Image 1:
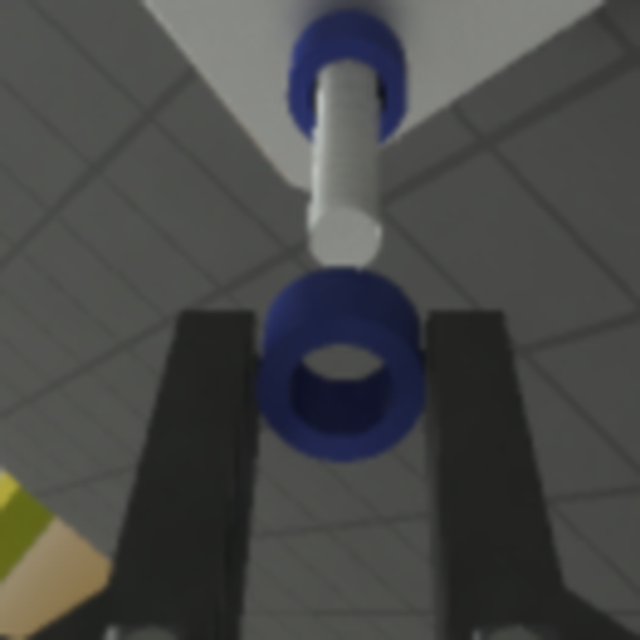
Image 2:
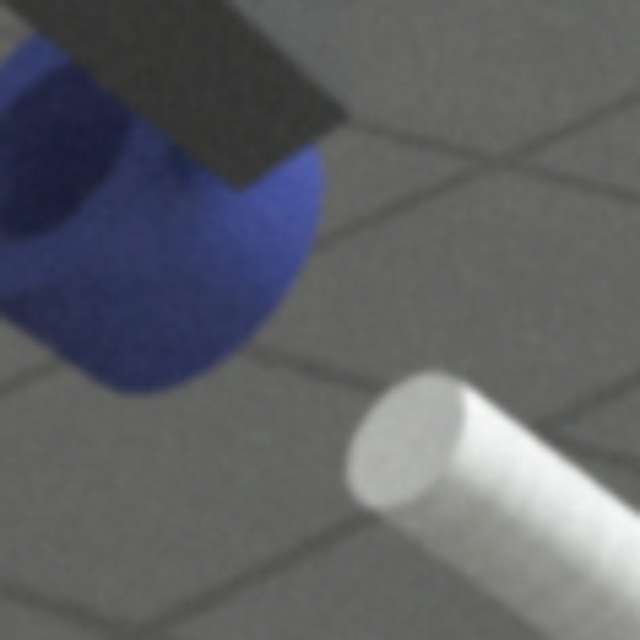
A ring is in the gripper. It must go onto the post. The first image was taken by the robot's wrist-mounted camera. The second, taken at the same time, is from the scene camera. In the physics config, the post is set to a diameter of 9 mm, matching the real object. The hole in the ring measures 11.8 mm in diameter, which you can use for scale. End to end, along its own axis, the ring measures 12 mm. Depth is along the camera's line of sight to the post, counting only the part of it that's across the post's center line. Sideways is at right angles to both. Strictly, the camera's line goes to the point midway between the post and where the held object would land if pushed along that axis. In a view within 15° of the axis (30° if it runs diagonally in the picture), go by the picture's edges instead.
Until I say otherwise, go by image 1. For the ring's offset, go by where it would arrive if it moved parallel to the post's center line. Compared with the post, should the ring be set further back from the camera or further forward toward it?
Further forward

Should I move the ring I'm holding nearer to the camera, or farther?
I should move it nearer.

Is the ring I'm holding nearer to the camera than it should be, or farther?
It's farther than it should be.

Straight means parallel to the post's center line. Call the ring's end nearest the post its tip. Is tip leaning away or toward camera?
away

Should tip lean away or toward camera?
toward
